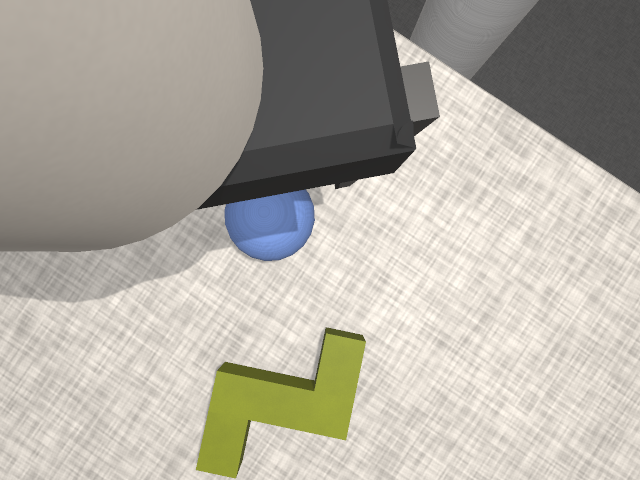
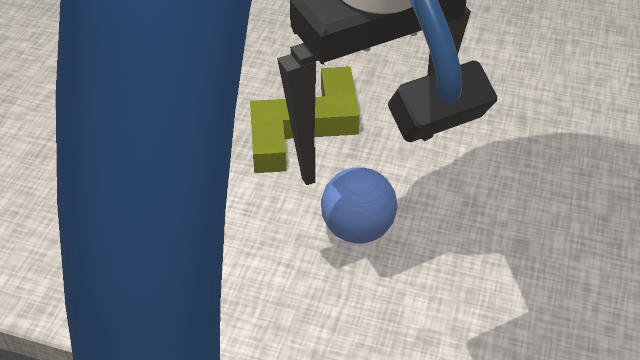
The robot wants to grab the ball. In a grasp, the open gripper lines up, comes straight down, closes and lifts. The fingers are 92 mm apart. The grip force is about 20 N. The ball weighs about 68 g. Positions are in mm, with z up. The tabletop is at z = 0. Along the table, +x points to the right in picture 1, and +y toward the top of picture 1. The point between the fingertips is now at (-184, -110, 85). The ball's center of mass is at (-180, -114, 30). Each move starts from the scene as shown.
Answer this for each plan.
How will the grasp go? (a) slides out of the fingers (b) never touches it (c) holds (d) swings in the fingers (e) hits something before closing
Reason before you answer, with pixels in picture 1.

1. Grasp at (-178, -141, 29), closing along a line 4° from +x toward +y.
Open fingertips: (205, 260) and (341, 251)
Their height above the table: 29 mm
Way in: clear.
The fingers overlap it by 19 mm from their tips.
They meet a corner or a slope.
That's too steep for friction to hold.
Answer: a

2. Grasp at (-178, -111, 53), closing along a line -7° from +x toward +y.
Open fingertips: (194, 198) and (342, 216)
Their height above the table: 53 mm
Way in: clear.
The fingers overlap it by 7 mm from their tips.
They meet a corner or a slope.
That's too steep for friction to hold.
Answer: a
